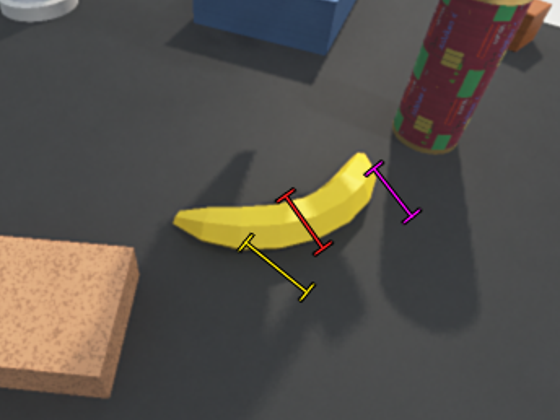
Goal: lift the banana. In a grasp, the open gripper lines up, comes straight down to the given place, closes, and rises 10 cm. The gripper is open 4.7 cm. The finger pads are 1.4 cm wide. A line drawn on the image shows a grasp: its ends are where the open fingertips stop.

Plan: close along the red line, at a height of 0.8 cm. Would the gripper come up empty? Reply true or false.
false
